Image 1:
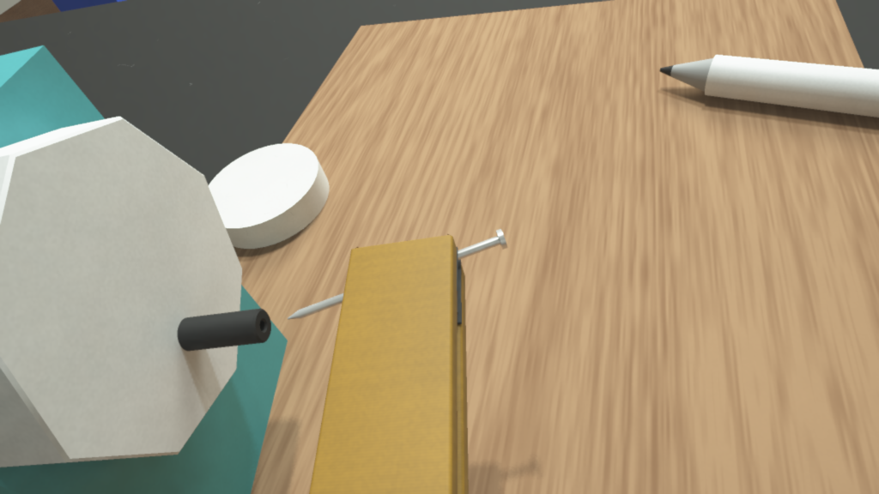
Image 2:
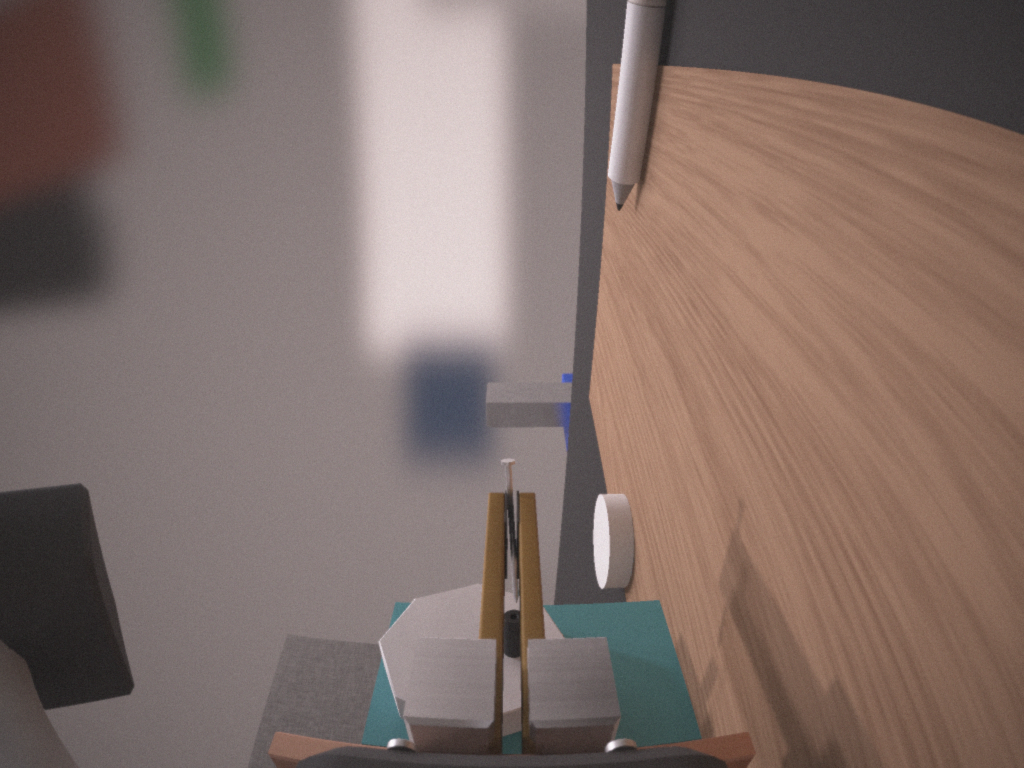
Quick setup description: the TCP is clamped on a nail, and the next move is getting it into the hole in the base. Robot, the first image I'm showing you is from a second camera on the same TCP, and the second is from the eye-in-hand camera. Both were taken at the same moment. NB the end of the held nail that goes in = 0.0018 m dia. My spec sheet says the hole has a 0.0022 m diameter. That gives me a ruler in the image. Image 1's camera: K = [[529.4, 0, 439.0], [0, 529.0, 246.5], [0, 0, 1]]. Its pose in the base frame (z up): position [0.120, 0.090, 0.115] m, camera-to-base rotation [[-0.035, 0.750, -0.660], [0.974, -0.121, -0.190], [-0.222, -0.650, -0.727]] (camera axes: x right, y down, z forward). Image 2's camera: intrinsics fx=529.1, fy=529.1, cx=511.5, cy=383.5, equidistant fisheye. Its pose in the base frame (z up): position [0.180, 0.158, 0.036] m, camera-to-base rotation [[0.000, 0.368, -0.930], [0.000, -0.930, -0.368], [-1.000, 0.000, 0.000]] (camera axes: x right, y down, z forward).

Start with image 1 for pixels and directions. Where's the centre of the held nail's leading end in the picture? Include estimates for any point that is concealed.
(287, 318)

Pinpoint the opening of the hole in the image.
(263, 325)

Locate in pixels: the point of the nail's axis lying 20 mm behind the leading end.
(379, 284)

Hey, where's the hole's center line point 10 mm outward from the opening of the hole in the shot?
(310, 319)

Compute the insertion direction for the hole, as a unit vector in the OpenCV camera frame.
[-0.97, 0.13, 0.18]

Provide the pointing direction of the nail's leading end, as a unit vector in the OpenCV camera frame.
[-0.94, 0.35, 0.05]

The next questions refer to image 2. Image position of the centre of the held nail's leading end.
(516, 602)

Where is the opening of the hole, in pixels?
(513, 616)

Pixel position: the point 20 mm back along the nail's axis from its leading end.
(513, 545)

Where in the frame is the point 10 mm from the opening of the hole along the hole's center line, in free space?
(513, 593)

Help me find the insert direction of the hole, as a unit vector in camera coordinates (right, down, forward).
[0.00, 0.94, 0.35]

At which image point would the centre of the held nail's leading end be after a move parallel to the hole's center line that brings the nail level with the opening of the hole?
(516, 612)

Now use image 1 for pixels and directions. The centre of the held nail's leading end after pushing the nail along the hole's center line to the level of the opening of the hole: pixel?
(267, 321)

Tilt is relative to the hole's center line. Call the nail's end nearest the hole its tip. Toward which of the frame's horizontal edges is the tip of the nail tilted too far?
Toward the bottom edge

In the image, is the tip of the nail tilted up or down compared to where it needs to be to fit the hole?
down

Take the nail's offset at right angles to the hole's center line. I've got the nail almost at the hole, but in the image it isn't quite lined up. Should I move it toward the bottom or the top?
bottom

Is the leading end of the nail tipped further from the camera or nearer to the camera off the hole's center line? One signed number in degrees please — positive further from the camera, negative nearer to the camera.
-6

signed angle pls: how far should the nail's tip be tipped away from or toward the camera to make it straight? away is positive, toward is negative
+6°

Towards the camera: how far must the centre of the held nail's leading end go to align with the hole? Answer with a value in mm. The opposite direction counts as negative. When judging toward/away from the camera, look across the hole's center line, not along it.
2

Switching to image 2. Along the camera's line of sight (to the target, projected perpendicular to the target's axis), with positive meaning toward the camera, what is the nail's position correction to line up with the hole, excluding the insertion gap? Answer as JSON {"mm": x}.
{"mm": 2}
